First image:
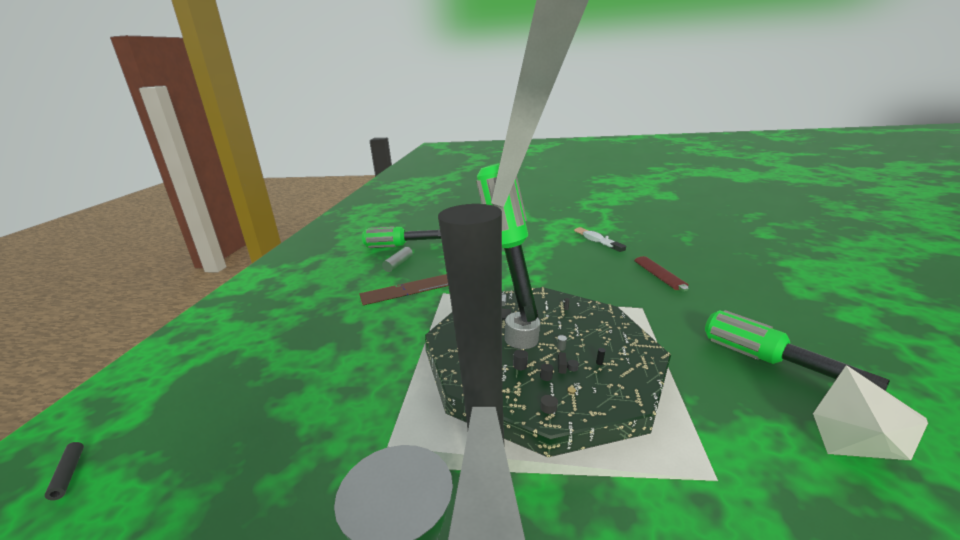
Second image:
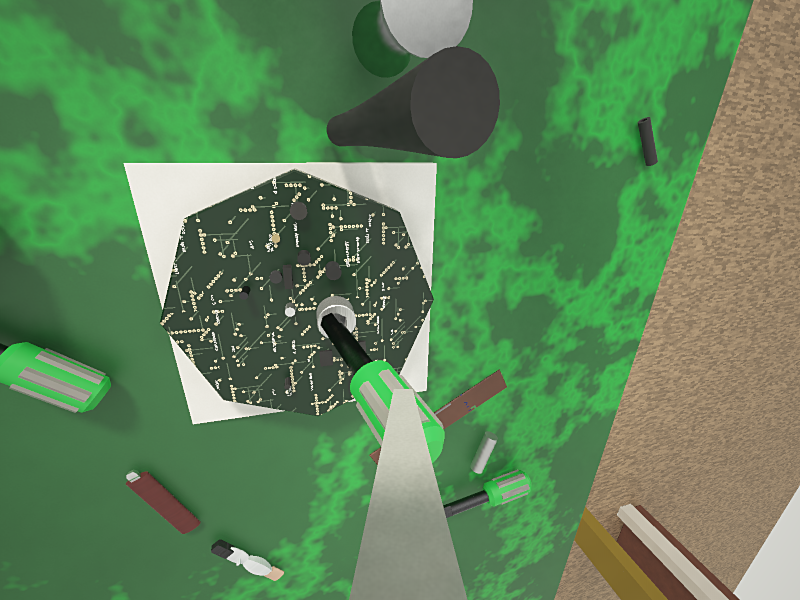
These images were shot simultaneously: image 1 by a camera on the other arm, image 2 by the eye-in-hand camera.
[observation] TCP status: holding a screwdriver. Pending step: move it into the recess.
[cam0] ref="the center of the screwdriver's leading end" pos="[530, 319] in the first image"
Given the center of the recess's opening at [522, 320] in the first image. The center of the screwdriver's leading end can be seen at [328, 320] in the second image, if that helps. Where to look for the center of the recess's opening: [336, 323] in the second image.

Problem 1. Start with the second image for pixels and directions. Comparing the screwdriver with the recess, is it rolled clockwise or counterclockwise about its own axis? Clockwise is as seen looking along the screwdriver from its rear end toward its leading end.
Clockwise
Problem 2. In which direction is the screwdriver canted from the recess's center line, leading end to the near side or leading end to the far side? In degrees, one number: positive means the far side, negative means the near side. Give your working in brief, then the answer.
Leading end at [328, 320]
50 mm back along its center line: [376, 386]
If it were straight, that would be at [337, 380]
The difference has a component of 18.3 px to the far side
At about 2.26 px/mm, that's 18.3 / 2.26 = 8.1 mm
Its rear end leans asin(8.1 / 50) = 9° that way, so its leading end points to the near side
Answer: -9
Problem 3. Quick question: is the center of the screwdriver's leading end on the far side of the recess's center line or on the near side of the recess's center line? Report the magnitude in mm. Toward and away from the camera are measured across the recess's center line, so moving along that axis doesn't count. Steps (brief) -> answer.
The second image: leading end at [328, 320], recess at [336, 323]
The first image: leading end at [530, 319], recess at [522, 320]
Let g be the gap along the axis, d the offset away from the second image's camera, and s the offset to the right in the second image
s ≈ -3.6 mm
In the second image it looks -1.9 mm out along the axis: 0.44 g + 0.9 d + 0.02 s = -1.9
In the first image it looks 0.8 mm out along the axis: 0.85 g + 0.53 d - 0.06 s = 0.8
Solving: g = 2.8 mm, d = -3.4 mm
Answer: 3.4 mm to the near side
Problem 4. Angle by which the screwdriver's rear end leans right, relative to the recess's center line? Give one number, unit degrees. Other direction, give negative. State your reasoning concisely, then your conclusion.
Leading end at [328, 320]
50 mm back along its center line: [376, 386]
If it were straight, that would be at [337, 380]
The difference has a component of 38.2 px right
At about 2.75 px/mm, that's 38.2 / 2.75 = 13.9 mm
Its rear end leans asin(13.9 / 50) = 16° that way, so its leading end points left
Answer: 16
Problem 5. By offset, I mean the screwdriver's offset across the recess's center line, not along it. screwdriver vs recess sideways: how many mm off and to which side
3.6 mm, left
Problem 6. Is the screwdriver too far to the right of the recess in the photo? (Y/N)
N
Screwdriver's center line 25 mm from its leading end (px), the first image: [520, 276]
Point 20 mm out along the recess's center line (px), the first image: [525, 288]
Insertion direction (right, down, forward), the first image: [-0.03, 0.90, 0.44]
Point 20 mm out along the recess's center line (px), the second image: [340, 342]
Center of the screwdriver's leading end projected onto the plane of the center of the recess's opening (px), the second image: [328, 317]
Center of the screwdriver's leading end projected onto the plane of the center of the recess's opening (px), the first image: [529, 324]
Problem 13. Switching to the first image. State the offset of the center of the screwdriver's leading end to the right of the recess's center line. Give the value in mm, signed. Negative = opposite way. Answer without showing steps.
4.0
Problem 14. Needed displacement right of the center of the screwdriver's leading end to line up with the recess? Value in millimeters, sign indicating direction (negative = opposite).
-4.0
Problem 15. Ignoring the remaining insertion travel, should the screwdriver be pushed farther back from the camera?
Yes.
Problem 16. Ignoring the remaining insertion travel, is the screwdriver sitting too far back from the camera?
No.
